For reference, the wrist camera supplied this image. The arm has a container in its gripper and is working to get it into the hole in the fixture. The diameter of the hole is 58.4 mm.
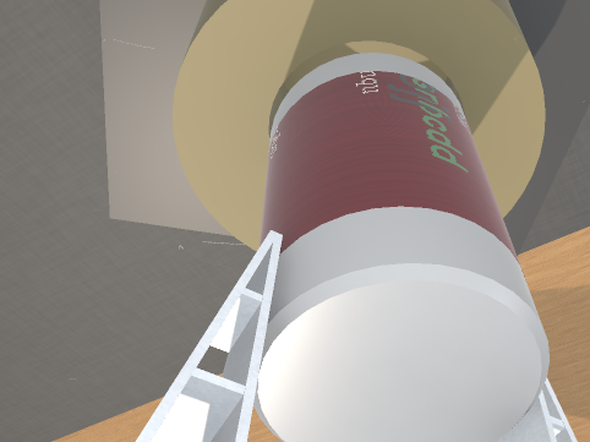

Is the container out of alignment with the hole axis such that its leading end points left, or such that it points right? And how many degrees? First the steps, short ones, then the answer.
Leading end at [369, 145]
50 mm back along its center line: [383, 250]
If it were straight, that would be at [374, 260]
The difference has a component of 9.1 px right
At about 4.25 px/mm, that's 9.1 / 4.25 = 2.1 mm
Its back end leans asin(2.1 / 50) = 2° that way, so its leading end points left
=> Left, 2°
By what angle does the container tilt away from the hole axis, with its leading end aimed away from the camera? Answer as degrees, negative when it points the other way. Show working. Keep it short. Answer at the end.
If it were straight, the container would be seen about 33° from end-on
It's seen about 29° from end-on
Its back end leans 33 - 29 = 4° closer to the camera, so its leading end points farther from the camera
=> +4
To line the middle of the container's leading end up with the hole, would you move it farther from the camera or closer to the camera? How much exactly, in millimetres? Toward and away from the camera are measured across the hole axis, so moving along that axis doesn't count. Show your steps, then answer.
Leading end at [369, 145], hole at [367, 135]
Gap along the axis ≈ 6.4 mm
Pushed straight in, it lands at [369, 133]
Its miss has a component of 1.4 px closer to the camera
Scale that way ≈ 2.93 px/mm
Offset = 1.4 / 2.93 = 0.5 mm
=> Farther, 0.5 mm
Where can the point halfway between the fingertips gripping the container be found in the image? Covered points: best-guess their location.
[396, 310]
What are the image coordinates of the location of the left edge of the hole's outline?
[269, 139]
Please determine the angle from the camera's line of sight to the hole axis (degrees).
32°
